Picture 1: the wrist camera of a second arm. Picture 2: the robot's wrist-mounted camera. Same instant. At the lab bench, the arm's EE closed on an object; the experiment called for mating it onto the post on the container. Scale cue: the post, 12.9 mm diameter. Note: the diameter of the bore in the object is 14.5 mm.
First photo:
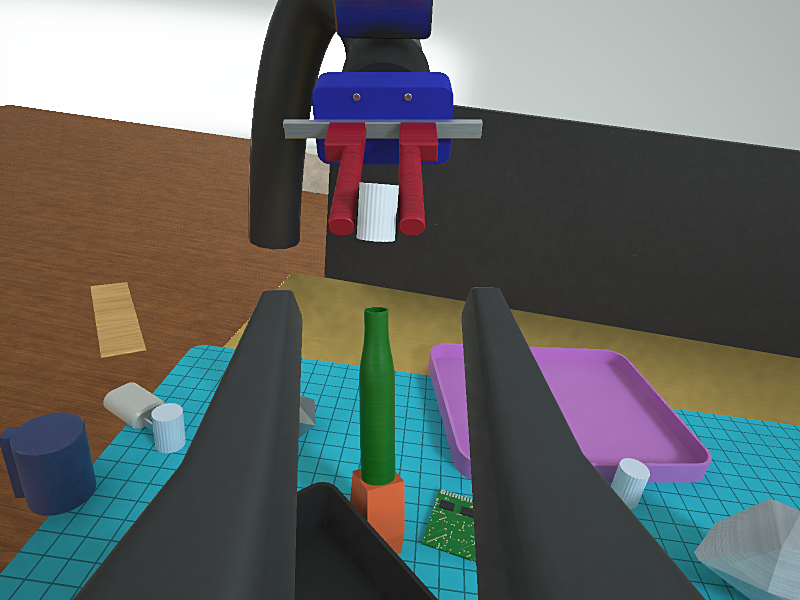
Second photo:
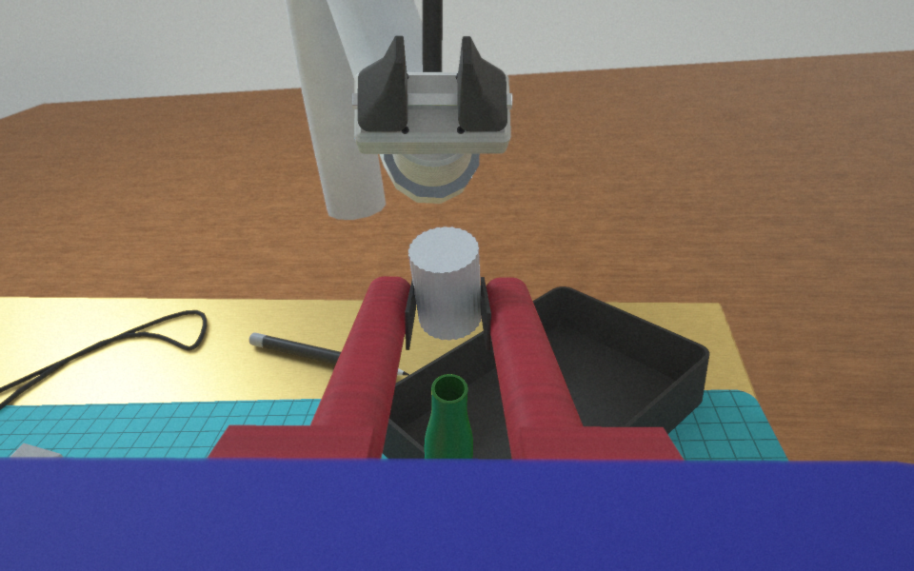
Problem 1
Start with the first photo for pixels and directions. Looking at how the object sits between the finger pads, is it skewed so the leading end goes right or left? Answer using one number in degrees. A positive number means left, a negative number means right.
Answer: 4

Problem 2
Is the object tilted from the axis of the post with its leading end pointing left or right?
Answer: left

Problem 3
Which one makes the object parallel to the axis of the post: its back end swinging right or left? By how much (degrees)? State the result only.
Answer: left, 4 degrees
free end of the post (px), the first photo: (376, 309)
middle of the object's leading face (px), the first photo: (375, 239)
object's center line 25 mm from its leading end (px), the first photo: (378, 189)
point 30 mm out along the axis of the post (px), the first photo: (375, 253)
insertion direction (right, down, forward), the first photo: [0.00, 0.97, 0.23]
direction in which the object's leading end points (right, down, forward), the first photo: [-0.08, 0.97, 0.22]
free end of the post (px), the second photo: (449, 388)
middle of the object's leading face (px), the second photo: (450, 316)
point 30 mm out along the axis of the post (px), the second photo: (450, 331)
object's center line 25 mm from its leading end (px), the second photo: (444, 255)
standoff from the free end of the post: 37.3 mm
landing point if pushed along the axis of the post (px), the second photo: (449, 388)
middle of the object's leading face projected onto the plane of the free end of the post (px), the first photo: (376, 309)
